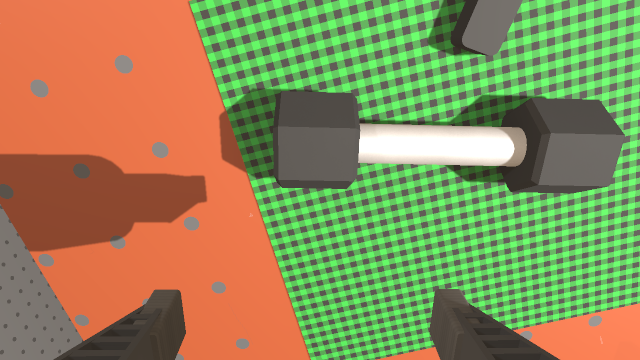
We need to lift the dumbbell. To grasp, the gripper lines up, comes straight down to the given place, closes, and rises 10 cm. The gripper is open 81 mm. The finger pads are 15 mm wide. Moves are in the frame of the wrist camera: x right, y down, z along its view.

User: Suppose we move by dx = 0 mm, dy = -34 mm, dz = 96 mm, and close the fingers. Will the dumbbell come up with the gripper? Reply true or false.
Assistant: false
